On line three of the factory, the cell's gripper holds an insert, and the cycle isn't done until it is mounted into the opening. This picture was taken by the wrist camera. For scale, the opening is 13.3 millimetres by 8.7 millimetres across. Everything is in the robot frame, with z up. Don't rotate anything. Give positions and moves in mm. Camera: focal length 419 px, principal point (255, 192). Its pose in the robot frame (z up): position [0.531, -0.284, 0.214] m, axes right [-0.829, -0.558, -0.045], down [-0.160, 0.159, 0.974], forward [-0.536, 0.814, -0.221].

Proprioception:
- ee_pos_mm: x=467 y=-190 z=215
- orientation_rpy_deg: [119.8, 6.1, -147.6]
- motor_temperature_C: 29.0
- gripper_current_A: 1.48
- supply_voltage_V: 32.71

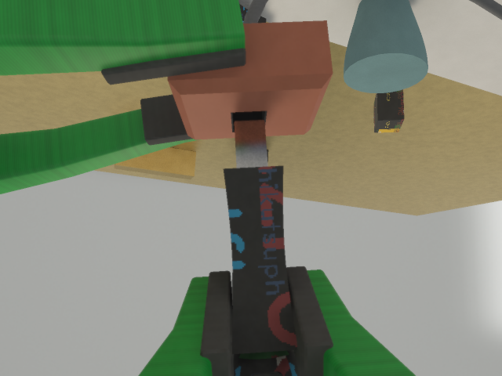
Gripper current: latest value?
1.48 A
